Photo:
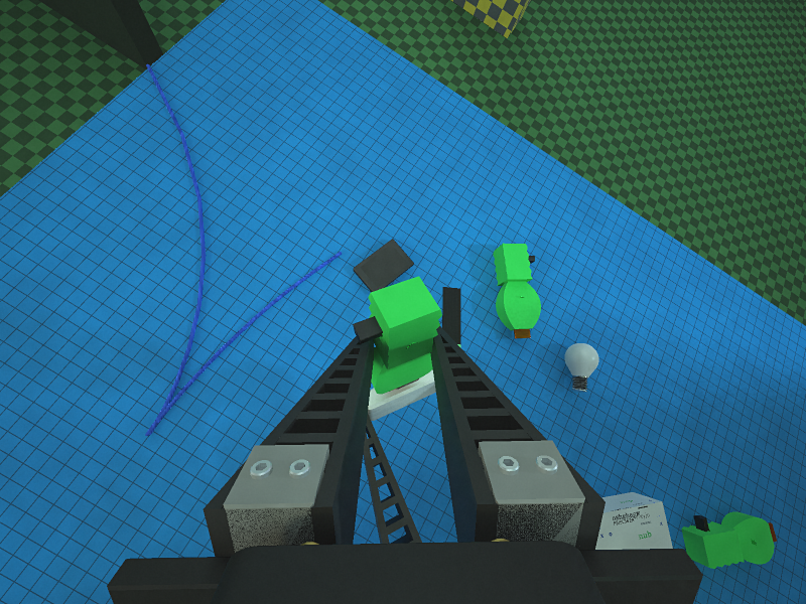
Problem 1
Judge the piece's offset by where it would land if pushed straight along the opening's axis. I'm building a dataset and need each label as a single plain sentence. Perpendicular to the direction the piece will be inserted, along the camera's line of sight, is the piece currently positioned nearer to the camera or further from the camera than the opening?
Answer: It is positioned nearer to the camera.
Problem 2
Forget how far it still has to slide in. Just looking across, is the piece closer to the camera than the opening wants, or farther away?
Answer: closer
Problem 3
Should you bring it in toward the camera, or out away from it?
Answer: Out away from it
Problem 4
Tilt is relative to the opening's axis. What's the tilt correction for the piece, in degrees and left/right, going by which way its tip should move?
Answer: 2.9° right
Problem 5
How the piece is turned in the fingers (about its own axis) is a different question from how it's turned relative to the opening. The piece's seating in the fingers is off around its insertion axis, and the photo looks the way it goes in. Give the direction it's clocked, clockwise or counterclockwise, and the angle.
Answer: counterclockwise, 24.7°
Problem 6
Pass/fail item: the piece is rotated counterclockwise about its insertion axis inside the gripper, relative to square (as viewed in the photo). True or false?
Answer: True
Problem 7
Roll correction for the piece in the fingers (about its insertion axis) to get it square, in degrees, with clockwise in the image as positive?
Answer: 24.7°
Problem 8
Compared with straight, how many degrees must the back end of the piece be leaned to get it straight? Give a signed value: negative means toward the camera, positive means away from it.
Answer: +6.1°
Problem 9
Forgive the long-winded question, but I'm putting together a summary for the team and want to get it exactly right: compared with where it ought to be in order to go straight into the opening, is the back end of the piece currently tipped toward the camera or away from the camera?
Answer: Toward
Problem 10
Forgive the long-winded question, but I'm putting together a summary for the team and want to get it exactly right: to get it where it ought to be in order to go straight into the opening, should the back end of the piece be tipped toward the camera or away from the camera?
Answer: Away
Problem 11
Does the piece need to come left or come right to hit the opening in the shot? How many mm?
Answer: Right, 5.0 mm
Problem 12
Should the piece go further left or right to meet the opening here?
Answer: right
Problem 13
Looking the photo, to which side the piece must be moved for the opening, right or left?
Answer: Right
